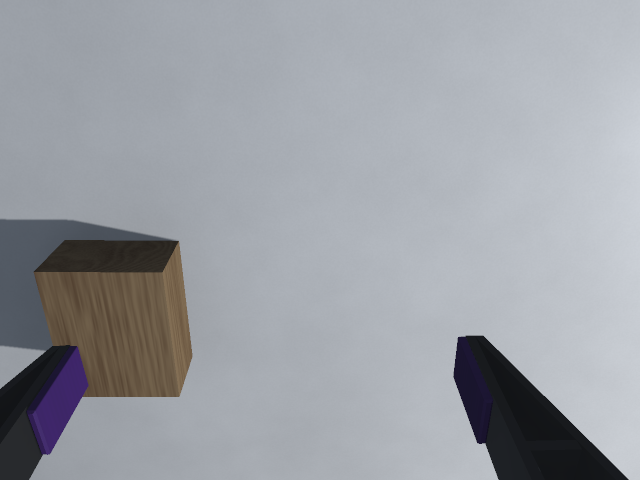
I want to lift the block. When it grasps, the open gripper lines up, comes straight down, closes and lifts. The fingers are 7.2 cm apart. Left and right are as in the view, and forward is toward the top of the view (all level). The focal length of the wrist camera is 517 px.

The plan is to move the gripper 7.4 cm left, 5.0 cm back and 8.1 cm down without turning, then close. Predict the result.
The fingers miss it, and close on air.
